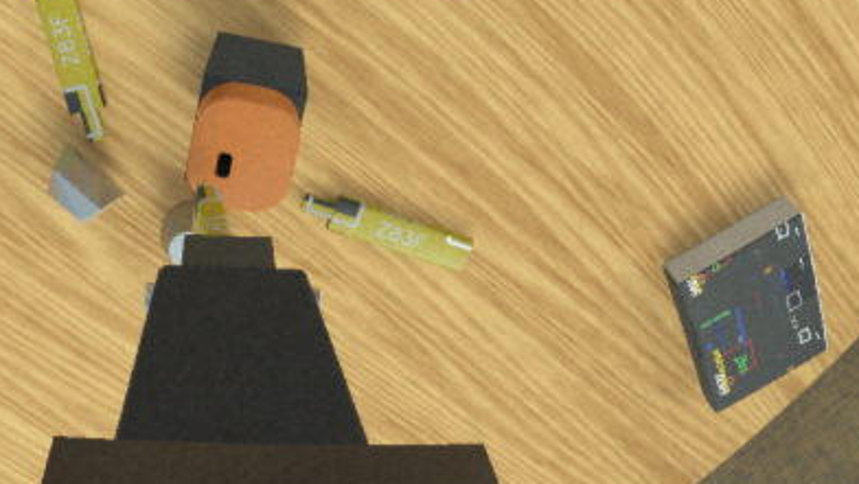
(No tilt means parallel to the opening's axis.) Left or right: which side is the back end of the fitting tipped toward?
Right
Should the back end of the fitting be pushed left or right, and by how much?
Left, 10°
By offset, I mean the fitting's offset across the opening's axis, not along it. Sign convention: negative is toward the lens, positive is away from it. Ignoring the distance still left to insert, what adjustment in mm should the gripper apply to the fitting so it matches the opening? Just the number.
-8
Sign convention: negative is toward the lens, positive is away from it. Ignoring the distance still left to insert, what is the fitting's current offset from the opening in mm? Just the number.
8
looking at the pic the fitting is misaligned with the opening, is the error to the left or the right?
to the left
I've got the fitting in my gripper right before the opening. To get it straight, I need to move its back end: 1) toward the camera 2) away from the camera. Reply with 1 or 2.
2
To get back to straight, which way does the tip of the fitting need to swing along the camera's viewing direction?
Toward the camera
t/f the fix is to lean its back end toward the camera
false
